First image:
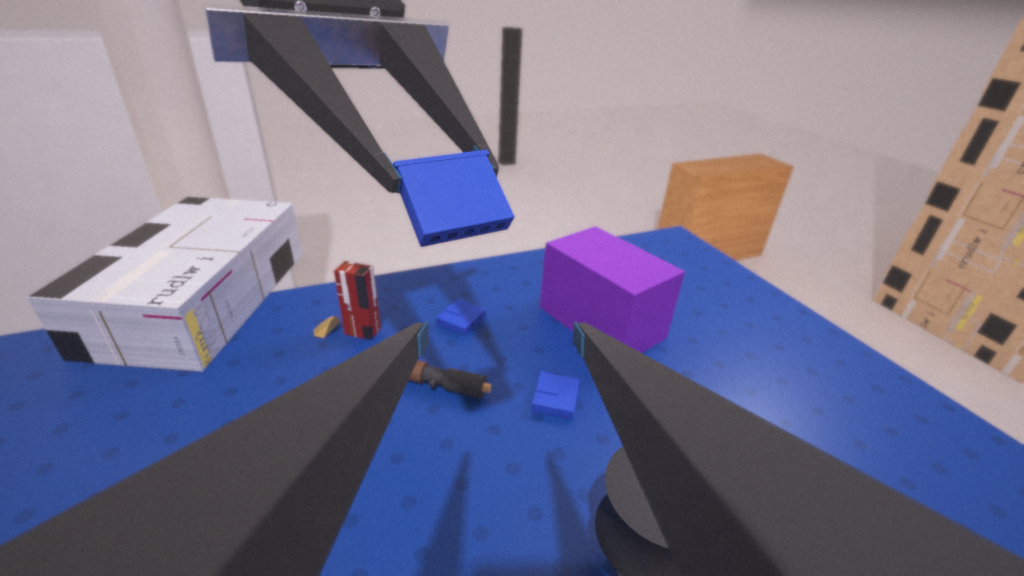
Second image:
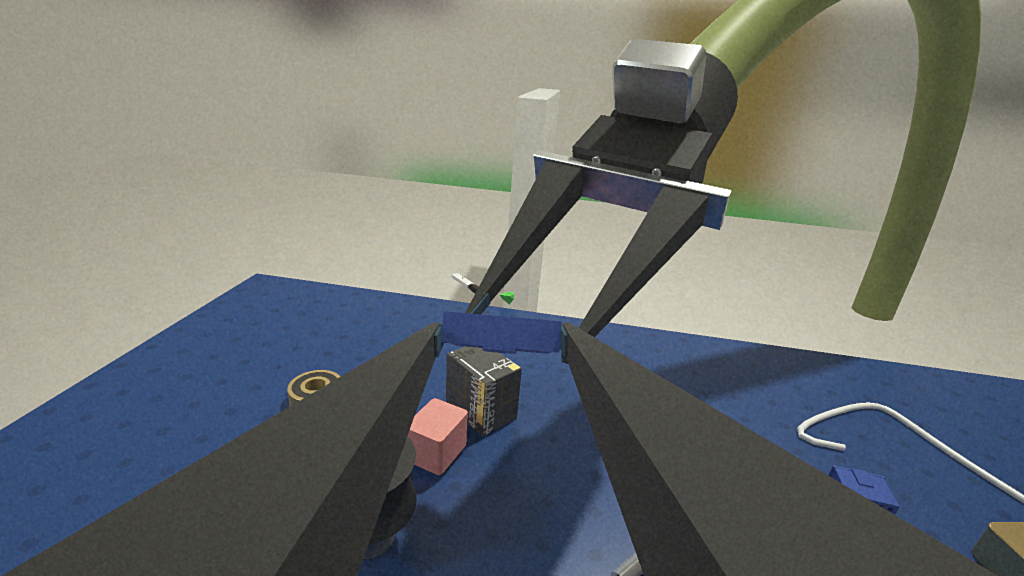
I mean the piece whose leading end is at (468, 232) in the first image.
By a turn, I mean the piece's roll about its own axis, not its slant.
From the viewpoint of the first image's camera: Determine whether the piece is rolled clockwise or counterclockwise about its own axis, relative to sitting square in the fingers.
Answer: Counterclockwise
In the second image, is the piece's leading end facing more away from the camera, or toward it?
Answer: Away
